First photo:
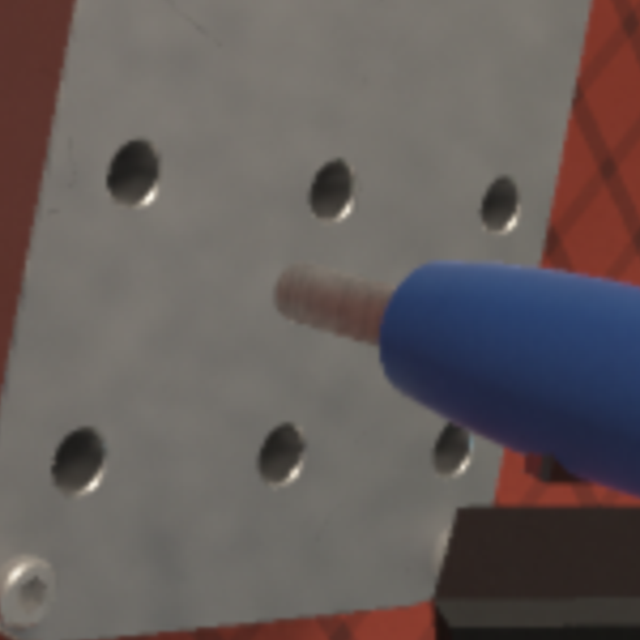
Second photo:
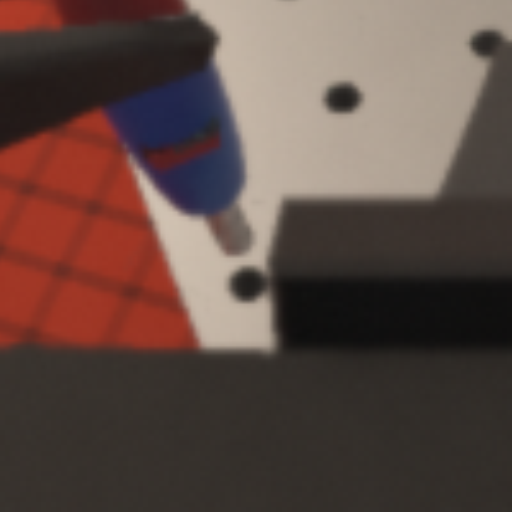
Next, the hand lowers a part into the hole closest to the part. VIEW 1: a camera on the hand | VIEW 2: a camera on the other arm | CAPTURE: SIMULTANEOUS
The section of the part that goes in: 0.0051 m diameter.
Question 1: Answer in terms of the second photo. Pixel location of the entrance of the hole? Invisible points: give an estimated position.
[247, 283]
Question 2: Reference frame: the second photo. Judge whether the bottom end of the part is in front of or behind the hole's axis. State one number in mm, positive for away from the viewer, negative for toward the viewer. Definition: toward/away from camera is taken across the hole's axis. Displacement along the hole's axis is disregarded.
-5.7
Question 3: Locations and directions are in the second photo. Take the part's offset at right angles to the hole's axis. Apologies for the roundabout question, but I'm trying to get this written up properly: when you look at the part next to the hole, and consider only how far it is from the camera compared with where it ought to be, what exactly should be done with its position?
Move it farther from the camera
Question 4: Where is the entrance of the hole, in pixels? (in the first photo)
[135, 174]
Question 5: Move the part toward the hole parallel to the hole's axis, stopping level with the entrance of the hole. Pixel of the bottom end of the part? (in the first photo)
[120, 238]
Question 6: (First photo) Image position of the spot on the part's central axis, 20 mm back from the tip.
[465, 339]
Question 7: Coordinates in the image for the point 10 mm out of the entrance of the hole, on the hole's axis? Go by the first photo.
[216, 196]
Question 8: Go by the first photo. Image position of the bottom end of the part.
[297, 290]
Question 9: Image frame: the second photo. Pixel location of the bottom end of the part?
[236, 241]
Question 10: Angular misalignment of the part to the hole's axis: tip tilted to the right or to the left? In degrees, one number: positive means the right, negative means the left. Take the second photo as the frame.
6
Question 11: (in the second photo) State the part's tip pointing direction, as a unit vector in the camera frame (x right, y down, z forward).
[0.12, 0.62, 0.77]
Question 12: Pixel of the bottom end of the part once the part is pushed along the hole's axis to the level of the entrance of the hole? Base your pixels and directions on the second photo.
[259, 315]
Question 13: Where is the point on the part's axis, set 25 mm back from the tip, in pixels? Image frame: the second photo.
[187, 143]
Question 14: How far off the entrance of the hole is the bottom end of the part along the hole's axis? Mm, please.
21.3 mm
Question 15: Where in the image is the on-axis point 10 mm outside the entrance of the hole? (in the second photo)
[237, 249]
